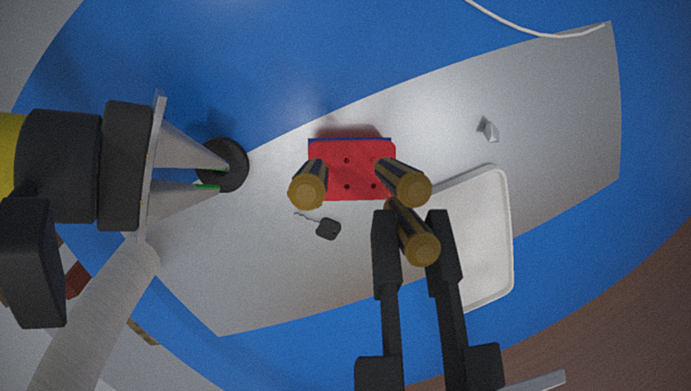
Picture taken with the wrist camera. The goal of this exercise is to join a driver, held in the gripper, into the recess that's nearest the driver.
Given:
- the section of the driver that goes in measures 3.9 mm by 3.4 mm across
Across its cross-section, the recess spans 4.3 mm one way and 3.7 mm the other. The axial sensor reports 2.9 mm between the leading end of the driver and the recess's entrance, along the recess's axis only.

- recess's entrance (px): [373, 186]
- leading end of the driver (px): [382, 189]
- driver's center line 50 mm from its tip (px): [394, 207]
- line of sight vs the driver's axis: 14°
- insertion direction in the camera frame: [-0.04, -0.22, 0.98]
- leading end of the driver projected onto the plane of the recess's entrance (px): [381, 188]
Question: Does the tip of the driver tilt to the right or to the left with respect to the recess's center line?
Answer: right
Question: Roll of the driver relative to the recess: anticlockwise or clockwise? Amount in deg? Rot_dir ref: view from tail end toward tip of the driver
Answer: Hard to tell from this view: probably between 22° clockwise and 23° anticlockwise. I'd look again from closer, or from another side.
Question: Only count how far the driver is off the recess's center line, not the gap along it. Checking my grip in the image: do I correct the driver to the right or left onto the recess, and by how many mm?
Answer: Left, 6.2 mm
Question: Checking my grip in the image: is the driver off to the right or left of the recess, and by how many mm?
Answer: Right, 6.2 mm
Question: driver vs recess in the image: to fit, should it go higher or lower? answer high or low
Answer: high
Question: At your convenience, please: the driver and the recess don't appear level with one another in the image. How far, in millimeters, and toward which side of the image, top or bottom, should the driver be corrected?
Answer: Toward the top, 1.6 mm
